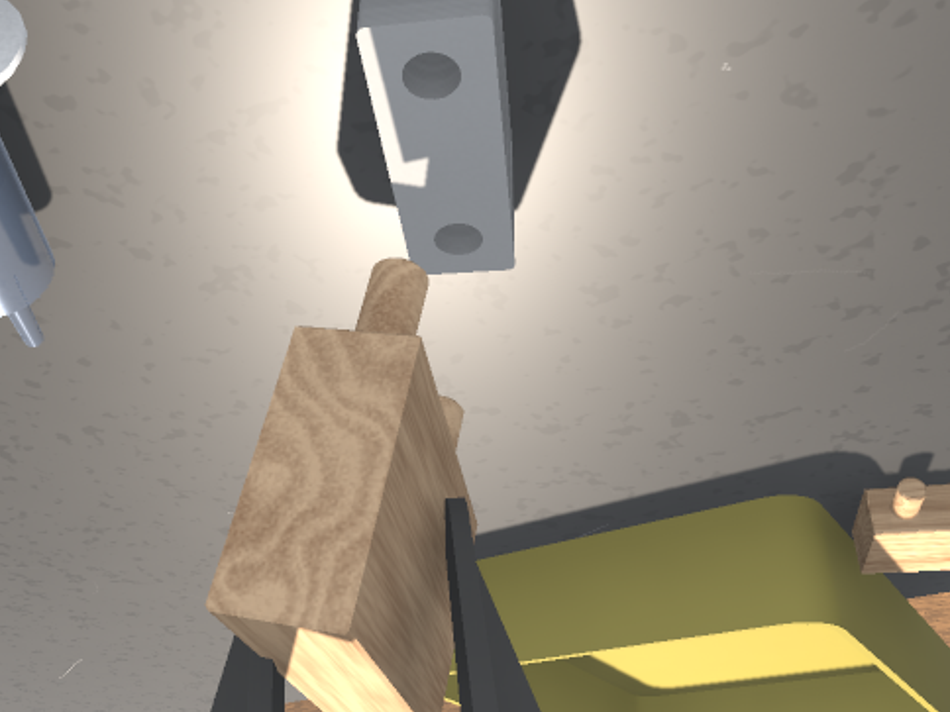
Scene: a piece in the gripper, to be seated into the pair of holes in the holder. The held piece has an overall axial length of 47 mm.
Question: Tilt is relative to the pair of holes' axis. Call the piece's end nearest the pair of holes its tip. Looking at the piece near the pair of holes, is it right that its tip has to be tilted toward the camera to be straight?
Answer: No
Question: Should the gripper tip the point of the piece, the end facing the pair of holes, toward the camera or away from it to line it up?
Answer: Away from it
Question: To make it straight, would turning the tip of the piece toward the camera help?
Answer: No
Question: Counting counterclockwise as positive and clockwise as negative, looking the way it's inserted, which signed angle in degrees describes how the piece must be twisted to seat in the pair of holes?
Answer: -2°
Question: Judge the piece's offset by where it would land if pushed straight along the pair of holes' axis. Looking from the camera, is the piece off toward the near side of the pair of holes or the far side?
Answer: Far side
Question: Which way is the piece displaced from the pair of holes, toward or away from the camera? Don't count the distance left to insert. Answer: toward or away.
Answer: away
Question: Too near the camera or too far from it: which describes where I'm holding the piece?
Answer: Too far from it.
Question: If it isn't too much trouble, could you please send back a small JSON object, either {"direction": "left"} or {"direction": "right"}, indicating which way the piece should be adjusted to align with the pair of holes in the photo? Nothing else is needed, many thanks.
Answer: {"direction": "right"}
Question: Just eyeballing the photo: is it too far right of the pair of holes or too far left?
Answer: It's too far left.
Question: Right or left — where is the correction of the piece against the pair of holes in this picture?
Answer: Right
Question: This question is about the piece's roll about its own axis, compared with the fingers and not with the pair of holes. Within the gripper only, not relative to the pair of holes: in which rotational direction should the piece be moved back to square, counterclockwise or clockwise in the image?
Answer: Clockwise
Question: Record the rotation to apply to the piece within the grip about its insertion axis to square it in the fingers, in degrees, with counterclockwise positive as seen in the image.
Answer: -12°
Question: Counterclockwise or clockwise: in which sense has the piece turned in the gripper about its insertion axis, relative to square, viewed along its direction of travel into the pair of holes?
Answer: Counterclockwise
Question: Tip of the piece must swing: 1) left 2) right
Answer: 1
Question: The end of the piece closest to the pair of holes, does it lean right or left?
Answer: It leans right.
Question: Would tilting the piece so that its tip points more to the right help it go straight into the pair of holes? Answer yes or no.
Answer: no
